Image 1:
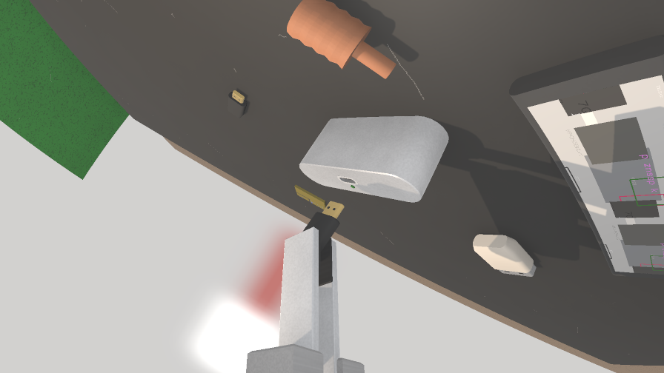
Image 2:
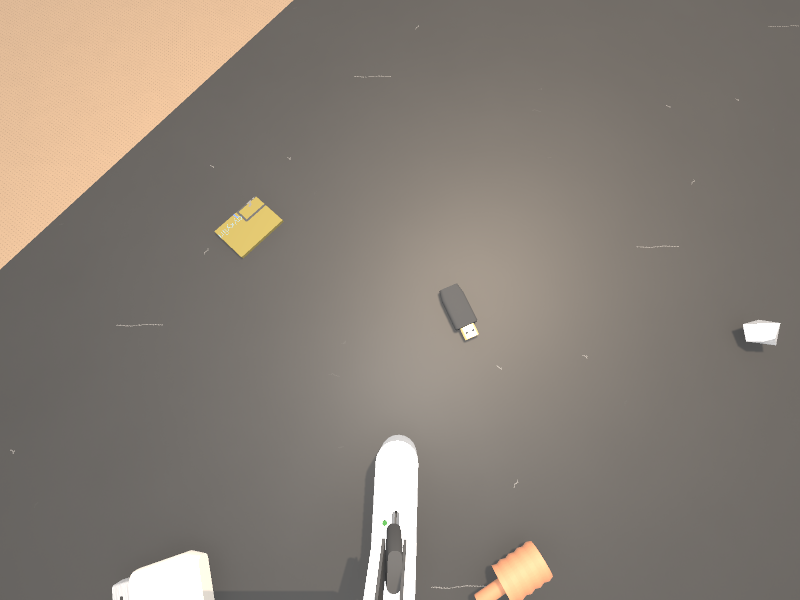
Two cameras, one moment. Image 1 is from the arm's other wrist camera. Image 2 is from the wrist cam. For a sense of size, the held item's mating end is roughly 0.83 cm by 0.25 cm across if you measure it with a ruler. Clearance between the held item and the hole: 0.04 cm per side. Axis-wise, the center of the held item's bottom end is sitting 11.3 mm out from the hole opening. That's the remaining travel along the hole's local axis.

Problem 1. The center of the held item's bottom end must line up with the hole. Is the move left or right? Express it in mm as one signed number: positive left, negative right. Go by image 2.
-0.5

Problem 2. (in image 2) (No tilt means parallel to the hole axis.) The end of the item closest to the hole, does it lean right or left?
It leans left.

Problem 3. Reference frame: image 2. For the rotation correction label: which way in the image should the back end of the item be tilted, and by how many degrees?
Left, 3°

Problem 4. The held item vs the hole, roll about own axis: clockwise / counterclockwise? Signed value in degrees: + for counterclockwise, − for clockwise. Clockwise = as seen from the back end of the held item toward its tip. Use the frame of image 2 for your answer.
0

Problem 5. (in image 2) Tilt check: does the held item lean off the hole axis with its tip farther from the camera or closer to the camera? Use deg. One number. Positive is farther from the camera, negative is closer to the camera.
+1

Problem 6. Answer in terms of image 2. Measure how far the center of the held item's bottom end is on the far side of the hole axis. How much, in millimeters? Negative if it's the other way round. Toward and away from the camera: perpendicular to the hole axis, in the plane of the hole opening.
+1.5

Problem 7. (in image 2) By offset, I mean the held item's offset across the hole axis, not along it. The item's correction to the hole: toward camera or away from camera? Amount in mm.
Toward camera, 1.5 mm.
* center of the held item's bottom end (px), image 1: (337, 203)
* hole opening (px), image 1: (347, 180)
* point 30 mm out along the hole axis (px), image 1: (310, 240)
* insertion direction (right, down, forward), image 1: [0.50, -0.81, 0.30]
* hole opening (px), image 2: (395, 523)
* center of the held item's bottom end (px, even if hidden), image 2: (392, 536)
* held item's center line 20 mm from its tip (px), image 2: (393, 557)
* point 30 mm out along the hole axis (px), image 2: (392, 552)
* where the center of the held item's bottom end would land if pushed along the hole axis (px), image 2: (393, 527)
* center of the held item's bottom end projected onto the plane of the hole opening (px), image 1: (350, 181)
